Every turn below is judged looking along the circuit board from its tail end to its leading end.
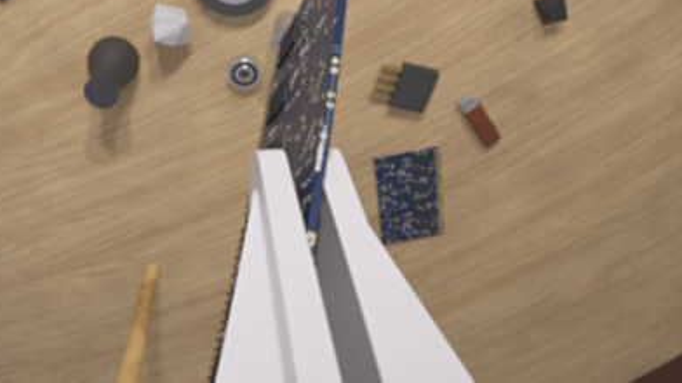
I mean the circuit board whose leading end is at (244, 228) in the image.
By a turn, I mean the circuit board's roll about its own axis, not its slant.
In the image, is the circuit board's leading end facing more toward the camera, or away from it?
Away
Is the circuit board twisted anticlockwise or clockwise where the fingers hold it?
Clockwise
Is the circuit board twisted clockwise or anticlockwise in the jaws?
Clockwise
